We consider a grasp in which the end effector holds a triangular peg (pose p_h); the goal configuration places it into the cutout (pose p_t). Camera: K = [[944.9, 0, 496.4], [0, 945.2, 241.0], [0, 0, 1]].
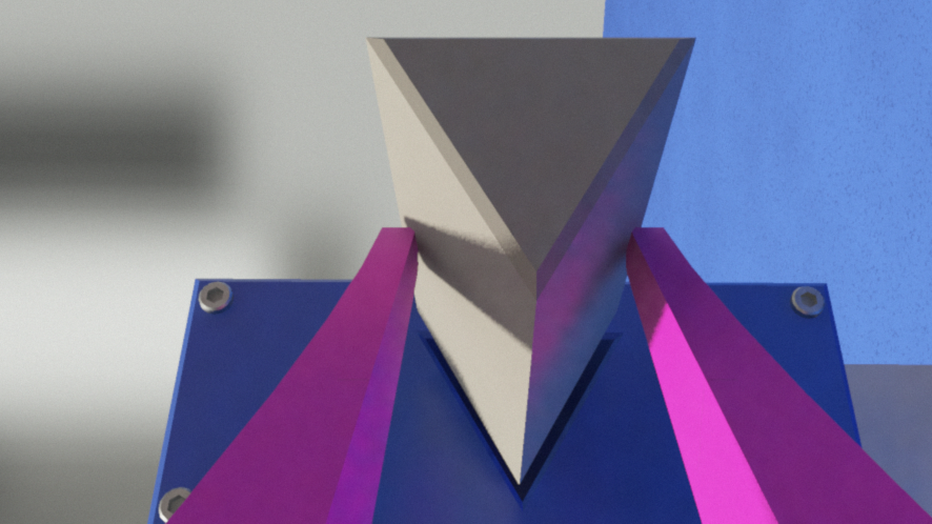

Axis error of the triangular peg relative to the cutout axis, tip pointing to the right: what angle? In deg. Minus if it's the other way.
0

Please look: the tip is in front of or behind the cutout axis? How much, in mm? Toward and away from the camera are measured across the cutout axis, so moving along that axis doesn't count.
0.9 mm in front

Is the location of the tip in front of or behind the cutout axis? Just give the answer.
In front

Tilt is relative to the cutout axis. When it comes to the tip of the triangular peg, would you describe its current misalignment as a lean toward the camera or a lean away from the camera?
Away

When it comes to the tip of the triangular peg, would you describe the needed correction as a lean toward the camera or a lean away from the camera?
Toward
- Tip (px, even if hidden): (517, 368)
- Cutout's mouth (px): (520, 387)
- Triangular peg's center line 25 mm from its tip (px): (521, 311)
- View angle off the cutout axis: 23°
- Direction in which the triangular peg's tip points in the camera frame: [0.00, 0.45, 0.89]
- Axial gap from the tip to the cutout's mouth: 10.4 mm
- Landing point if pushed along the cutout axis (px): (515, 391)
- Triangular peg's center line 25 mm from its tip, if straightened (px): (523, 298)
